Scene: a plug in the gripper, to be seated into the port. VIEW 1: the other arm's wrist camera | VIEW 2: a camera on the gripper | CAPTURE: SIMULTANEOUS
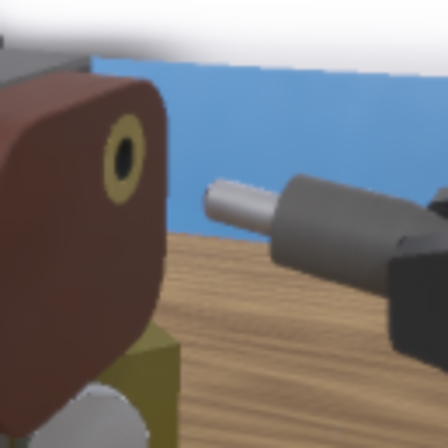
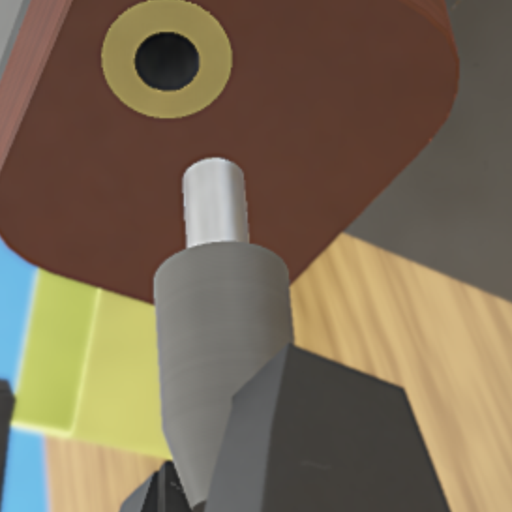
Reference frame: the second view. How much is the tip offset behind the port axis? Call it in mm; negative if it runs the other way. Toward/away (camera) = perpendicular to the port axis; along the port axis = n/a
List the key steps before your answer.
The second view: tip at (212, 172), port at (167, 62)
The first view: tip at (209, 198), port at (124, 158)
Let g be the gap along the axis, d the offset away from the second view's camera, and s the offset to the right in the second view
s ≈ 3.3 mm
In the second view it looks 8.6 mm out along the axis: 0.61 g + 0.79 d - 0.02 s = 8.6
In the first view it looks 11.6 mm out along the axis: 0.91 g - 0.27 d + 0.32 s = 11.6
Solving: g = 12.1 mm, d = 1.6 mm
Final answer: 1.6
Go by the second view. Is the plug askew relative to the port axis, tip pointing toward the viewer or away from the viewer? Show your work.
If it were straight, the plug would be seen about 44° from end-on
It's seen about 52° from end-on
Its tail end leans 52 - 44 = 8° away from the viewer, so its tip points toward the viewer
Final answer: toward
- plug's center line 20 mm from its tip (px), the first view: (362, 239)
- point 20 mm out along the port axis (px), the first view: (269, 180)
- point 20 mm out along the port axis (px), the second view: (178, 232)
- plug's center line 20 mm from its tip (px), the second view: (228, 378)
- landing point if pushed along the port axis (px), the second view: (204, 75)
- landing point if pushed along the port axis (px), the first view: (125, 184)
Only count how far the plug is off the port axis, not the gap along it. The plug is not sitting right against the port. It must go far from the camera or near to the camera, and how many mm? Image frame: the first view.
Near to the camera, by 1.6 mm.
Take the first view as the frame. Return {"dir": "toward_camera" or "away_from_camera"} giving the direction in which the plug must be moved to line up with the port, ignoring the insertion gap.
{"dir": "toward_camera"}
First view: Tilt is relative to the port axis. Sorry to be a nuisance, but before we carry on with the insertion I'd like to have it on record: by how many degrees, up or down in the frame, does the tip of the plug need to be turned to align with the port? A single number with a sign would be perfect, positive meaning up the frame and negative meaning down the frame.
-6°
